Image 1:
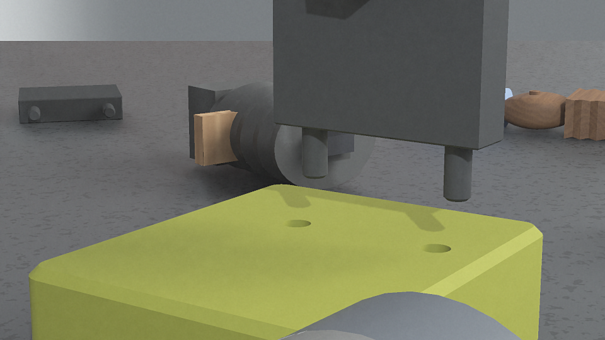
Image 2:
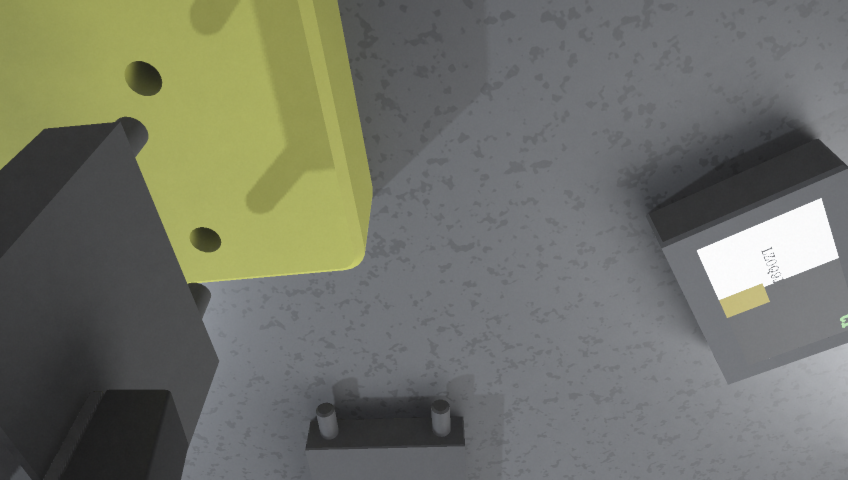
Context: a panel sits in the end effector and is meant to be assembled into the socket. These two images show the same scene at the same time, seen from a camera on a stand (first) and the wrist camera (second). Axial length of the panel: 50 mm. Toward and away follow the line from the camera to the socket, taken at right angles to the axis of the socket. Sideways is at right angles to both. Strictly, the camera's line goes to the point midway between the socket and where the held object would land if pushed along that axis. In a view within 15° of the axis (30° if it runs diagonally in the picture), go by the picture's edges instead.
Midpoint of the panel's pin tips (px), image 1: (382, 187)
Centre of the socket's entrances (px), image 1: (363, 235)
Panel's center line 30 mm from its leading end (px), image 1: (385, 28)
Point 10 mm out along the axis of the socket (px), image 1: (363, 185)
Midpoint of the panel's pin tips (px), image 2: (167, 217)
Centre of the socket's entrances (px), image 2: (176, 166)
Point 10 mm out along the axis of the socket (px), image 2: (157, 197)
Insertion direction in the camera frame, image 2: [0.00, -0.58, 0.81]
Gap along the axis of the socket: 10.0 mm
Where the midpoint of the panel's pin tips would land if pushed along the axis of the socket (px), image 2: (186, 185)
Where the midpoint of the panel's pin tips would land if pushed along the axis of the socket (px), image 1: (382, 238)

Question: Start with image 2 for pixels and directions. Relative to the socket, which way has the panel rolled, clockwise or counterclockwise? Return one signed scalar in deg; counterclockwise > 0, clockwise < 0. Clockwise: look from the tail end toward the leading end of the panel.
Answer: -1

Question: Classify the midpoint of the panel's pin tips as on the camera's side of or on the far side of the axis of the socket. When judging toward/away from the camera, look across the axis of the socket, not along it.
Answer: Far side

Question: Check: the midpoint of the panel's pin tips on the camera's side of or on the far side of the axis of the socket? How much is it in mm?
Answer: Far side, 2.7 mm
